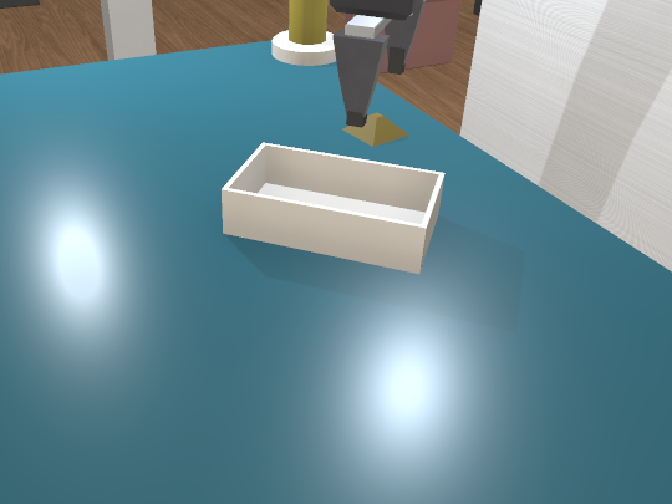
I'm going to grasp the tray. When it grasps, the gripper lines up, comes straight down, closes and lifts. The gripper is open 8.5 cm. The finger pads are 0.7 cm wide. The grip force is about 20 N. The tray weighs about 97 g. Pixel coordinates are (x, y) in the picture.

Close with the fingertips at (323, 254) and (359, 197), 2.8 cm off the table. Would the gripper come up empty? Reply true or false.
false
